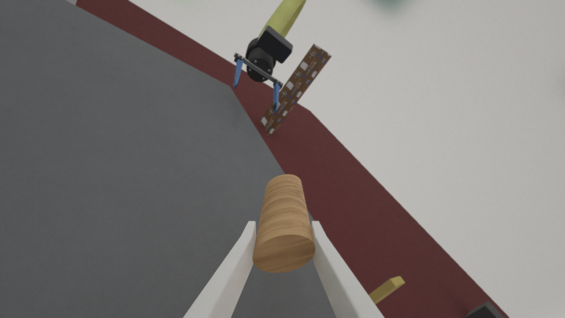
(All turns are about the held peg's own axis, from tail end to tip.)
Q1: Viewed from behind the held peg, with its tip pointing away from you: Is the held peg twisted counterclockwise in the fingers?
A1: yes
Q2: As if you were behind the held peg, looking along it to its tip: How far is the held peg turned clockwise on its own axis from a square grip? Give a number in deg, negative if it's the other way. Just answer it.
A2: -16
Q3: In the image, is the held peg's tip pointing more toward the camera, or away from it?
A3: away
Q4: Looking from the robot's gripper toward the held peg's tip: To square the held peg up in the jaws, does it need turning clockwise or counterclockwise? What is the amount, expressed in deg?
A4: clockwise, 16°
